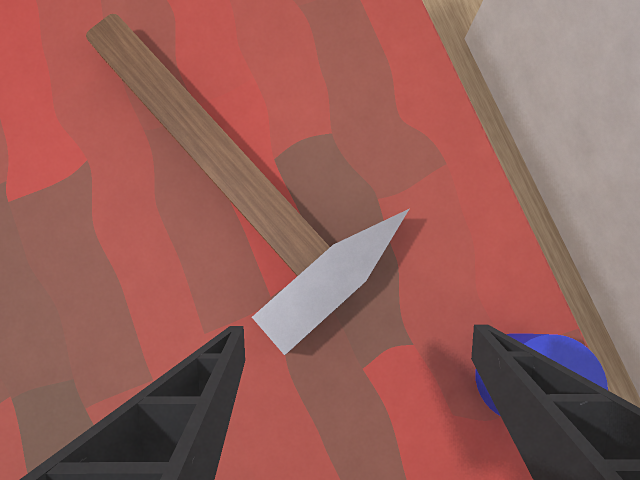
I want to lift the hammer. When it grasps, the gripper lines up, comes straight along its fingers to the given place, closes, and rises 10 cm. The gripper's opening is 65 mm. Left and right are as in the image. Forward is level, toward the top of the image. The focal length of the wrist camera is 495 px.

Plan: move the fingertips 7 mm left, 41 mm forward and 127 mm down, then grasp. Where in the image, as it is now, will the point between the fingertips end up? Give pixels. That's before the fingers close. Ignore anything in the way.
(328, 259)

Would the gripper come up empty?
Yes

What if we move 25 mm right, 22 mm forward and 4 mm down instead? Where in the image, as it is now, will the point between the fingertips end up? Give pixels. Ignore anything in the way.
(438, 269)

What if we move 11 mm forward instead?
(357, 302)

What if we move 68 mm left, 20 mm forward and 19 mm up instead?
(94, 266)

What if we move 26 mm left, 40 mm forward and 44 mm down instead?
(282, 234)
